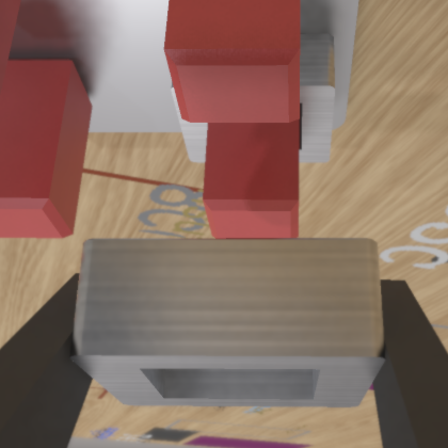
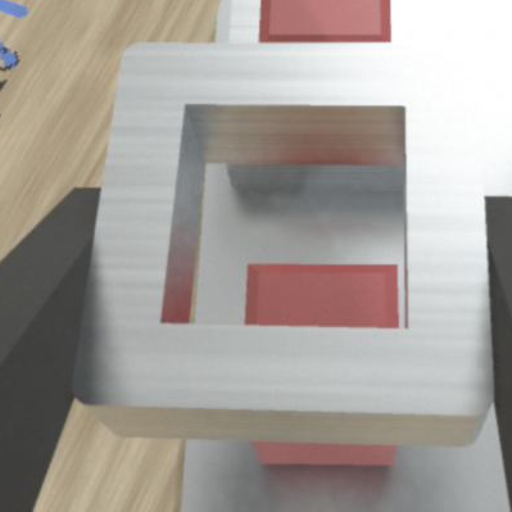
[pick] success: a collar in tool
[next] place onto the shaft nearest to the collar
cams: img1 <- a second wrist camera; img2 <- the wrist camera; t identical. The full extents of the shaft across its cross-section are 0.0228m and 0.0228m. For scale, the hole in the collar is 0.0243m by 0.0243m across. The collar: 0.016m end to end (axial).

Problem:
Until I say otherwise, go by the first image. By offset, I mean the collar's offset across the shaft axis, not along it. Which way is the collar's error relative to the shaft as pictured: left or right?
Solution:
Right

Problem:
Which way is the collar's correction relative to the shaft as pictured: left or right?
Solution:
Left
